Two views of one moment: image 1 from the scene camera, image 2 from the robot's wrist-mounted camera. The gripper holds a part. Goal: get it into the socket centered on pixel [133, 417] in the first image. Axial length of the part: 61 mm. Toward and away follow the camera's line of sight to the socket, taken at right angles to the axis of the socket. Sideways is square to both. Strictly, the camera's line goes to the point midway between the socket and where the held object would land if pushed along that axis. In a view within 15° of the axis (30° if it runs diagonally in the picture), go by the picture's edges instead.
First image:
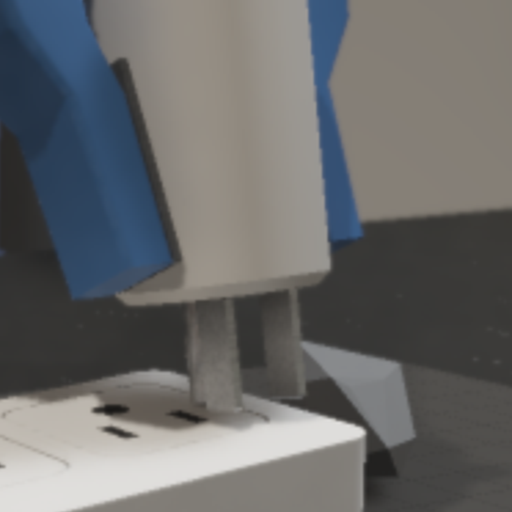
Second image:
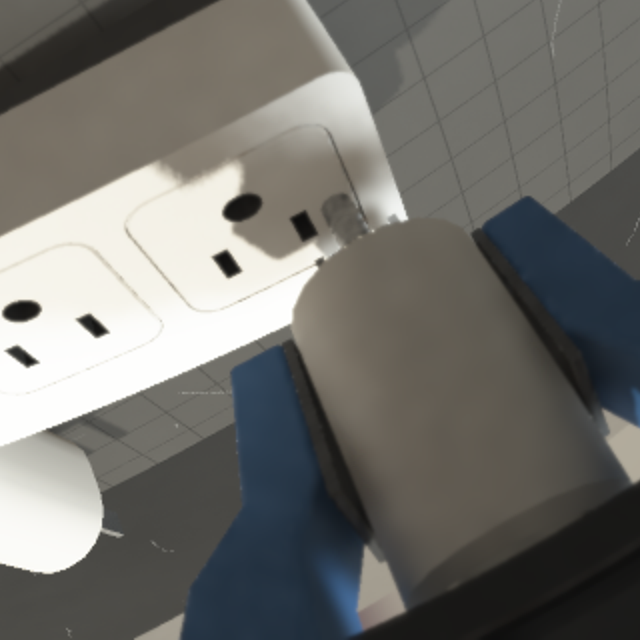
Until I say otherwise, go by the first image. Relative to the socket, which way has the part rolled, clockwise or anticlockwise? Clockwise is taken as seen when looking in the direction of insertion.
anticlockwise

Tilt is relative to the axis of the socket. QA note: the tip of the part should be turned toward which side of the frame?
Left

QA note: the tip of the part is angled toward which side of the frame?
Right

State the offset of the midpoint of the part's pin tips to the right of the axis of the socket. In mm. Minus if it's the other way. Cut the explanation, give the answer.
15.0

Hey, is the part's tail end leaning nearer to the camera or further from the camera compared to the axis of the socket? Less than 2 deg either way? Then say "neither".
further
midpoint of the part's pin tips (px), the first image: (233, 404)
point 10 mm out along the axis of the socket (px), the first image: (131, 351)
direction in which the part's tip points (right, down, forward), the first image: [0.12, 0.97, 0.20]
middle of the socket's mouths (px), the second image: (255, 228)
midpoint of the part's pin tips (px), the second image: (349, 227)
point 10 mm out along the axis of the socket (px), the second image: (278, 282)
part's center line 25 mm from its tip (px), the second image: (415, 347)
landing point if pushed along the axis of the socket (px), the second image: (345, 220)
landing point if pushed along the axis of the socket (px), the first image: (233, 414)

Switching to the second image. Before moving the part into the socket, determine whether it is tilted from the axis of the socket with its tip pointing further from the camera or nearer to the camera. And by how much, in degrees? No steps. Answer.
11 deg further

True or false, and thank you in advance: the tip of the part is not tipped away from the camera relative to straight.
False
